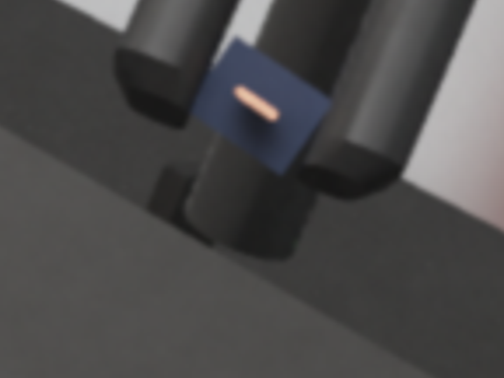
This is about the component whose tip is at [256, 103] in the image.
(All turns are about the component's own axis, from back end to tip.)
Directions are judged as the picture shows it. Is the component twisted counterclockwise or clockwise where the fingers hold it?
Clockwise

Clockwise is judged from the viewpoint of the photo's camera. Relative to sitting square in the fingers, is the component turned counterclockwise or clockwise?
Clockwise

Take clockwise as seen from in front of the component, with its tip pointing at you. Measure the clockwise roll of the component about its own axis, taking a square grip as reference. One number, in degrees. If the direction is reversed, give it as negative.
11
